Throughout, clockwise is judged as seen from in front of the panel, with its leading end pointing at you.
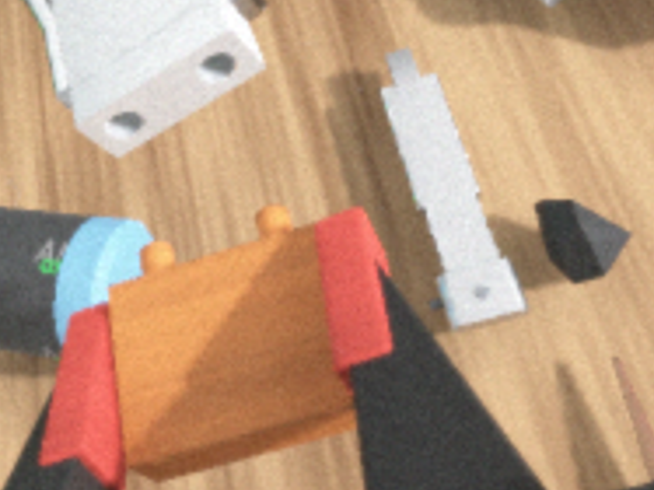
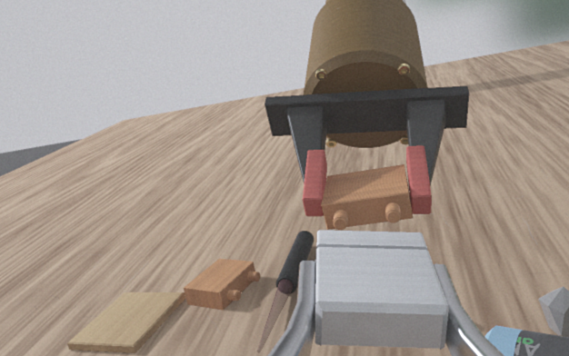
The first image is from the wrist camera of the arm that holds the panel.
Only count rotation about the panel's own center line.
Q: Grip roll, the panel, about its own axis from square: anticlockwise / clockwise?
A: Anticlockwise
